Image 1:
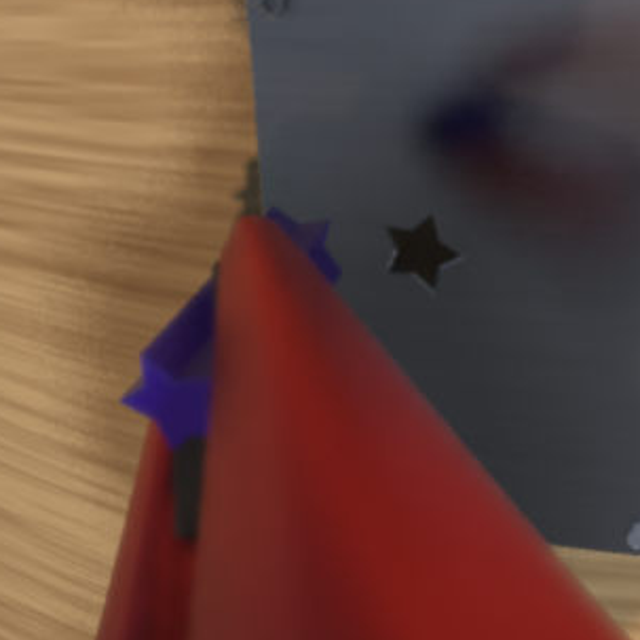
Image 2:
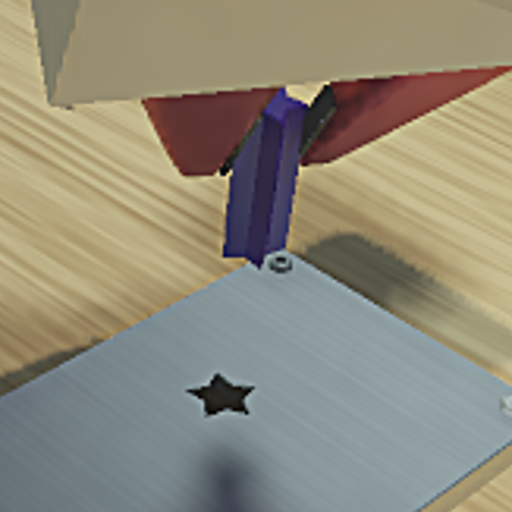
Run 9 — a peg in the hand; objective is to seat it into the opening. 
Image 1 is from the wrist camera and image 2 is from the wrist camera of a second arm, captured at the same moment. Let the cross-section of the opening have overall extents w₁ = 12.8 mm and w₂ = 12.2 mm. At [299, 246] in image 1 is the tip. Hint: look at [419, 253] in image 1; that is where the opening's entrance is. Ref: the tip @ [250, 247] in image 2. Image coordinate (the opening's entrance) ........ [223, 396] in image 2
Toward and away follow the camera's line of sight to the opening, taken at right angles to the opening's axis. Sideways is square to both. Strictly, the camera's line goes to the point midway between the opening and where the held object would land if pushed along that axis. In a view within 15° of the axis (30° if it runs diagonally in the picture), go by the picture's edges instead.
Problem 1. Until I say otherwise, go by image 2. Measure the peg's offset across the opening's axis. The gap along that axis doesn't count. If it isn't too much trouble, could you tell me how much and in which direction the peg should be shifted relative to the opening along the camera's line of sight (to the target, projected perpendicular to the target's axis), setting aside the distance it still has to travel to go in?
12.7 mm toward the camera
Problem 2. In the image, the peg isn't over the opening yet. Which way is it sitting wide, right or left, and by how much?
Right, 2.7 mm
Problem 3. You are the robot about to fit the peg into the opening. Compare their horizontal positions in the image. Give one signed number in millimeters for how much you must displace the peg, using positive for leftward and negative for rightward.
+2.7 mm
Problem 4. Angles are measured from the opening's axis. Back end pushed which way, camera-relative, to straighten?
Away from the camera.
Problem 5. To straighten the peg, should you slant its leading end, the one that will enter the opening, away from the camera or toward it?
toward
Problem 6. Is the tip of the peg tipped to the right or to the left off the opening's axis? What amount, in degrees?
left, 2 degrees
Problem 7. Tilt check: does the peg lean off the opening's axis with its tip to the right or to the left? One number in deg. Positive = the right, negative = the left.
-2
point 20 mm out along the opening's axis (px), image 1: [365, 312]
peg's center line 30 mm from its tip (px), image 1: [194, 381]
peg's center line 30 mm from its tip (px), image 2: [268, 121]
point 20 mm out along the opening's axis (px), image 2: [230, 311]
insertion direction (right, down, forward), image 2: [-0.05, 0.81, 0.58]
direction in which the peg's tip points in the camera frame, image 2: [-0.07, 0.71, 0.70]
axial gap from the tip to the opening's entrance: 25.5 mm
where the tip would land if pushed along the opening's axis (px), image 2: [241, 355]
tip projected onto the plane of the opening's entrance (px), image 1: [377, 181]
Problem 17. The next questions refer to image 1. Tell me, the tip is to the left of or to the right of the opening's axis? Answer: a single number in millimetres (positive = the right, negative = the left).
-12.4
